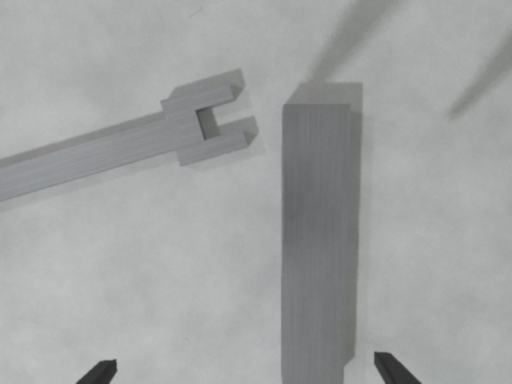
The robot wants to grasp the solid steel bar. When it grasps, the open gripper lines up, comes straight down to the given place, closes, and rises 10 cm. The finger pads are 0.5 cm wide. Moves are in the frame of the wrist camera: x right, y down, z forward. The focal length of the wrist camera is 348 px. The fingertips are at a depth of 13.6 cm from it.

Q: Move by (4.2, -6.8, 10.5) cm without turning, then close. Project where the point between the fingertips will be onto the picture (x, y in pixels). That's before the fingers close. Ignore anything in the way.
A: (311, 188)

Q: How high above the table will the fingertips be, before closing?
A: 1.0 cm

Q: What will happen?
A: It swings in the fingers, since they grip too far from its center of mass.

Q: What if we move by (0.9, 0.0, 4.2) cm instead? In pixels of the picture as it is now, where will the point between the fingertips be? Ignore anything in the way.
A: (265, 321)

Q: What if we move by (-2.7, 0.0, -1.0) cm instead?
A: (169, 374)
